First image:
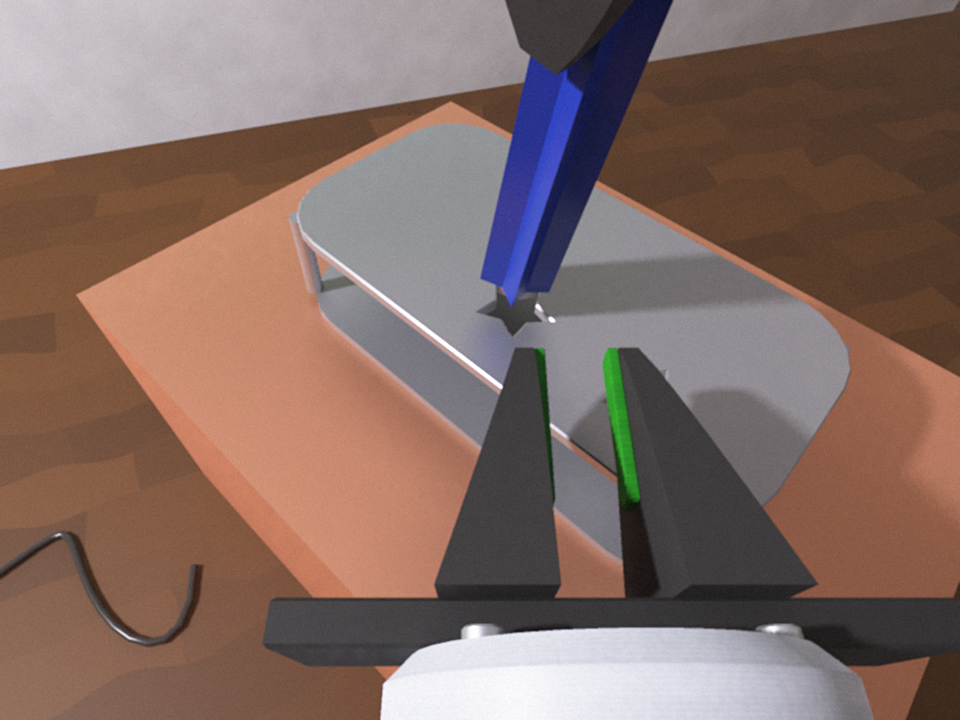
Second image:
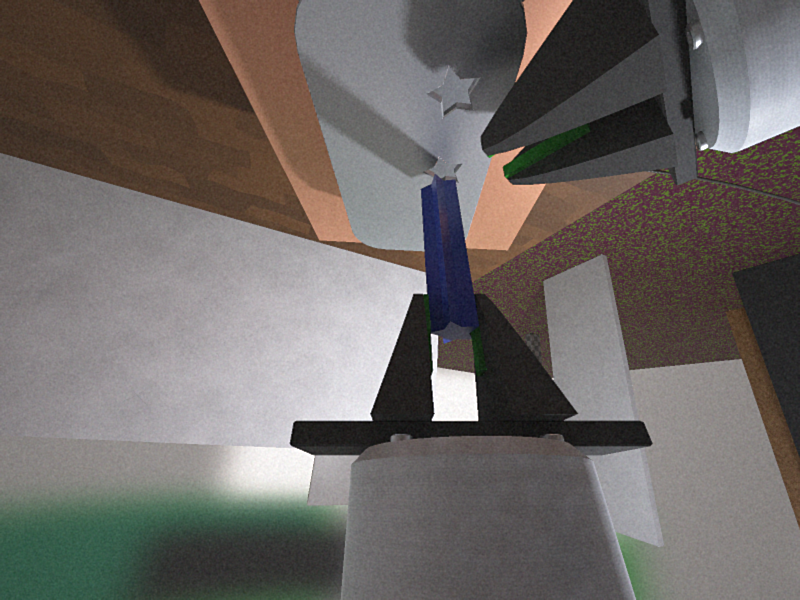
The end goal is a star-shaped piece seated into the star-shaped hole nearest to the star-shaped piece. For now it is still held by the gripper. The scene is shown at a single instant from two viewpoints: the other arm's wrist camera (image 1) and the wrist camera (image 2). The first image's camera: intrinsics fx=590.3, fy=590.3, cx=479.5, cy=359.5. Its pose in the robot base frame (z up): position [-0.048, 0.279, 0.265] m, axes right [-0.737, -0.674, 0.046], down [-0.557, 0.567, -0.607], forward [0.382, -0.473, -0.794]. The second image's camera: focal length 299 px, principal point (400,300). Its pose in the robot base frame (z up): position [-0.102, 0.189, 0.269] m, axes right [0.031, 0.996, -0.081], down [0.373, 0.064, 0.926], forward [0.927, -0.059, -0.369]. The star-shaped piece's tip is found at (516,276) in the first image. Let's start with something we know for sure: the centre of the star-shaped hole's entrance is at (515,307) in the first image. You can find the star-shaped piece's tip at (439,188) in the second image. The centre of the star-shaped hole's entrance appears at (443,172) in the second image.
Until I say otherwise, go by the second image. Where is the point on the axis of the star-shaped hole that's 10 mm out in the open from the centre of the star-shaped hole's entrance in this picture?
(442,189)
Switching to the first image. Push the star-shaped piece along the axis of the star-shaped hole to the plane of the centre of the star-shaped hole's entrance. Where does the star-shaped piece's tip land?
(513,298)
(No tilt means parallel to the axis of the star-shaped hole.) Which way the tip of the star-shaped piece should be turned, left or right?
It should be turned to the right.
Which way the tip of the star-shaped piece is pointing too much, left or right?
It points too much to the left.
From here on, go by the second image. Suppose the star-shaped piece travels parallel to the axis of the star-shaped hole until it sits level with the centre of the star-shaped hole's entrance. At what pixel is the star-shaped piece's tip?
(439,176)
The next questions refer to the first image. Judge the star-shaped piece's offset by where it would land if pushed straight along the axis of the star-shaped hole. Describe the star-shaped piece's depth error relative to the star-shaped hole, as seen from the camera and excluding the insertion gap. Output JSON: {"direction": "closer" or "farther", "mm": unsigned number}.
{"direction": "farther", "mm": 3}
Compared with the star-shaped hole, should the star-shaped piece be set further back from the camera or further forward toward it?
Further forward
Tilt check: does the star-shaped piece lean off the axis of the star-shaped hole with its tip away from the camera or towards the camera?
away
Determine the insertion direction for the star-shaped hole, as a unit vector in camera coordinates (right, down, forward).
[-0.05, 0.61, 0.79]
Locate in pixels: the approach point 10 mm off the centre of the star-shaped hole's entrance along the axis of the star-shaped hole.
(519,277)
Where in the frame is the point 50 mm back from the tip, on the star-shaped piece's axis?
(572,99)
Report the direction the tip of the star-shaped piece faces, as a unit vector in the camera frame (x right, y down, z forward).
[-0.13, 0.44, 0.89]
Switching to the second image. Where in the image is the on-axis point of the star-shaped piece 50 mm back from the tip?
(448,272)
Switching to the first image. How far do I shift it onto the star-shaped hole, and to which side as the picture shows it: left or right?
1 mm to the right
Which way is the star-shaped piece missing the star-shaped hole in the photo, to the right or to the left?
It's missing it to the left.
